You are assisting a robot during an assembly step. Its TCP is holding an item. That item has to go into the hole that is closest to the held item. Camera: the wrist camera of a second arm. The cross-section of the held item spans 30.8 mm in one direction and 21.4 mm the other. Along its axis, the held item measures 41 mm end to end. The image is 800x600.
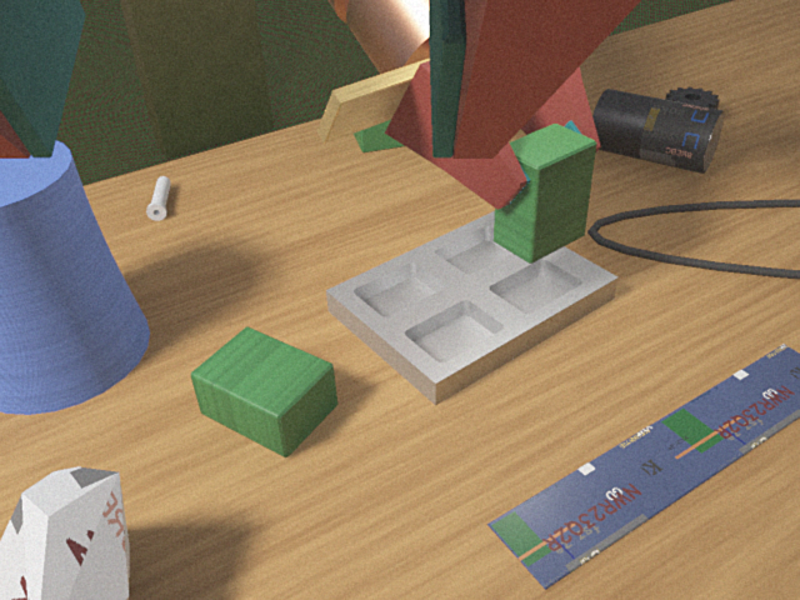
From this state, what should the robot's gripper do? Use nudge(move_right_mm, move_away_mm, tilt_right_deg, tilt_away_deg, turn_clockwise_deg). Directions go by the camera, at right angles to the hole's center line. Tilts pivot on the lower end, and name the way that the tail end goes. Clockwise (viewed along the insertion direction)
nudge(0.3, -0.3, 0, 0, 0)
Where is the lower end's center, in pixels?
[538, 239]
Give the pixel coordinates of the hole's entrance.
[535, 285]
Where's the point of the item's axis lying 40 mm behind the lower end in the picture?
[546, 147]
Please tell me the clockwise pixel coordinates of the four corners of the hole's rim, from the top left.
[486, 287], [543, 257], [584, 282], [527, 315]
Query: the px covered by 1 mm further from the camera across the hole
1.5
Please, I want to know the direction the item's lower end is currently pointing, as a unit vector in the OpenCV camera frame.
[0.05, 0.79, 0.61]
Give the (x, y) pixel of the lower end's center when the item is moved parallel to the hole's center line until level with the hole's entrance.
[534, 284]
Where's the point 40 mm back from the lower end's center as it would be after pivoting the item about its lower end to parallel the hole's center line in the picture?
[547, 147]
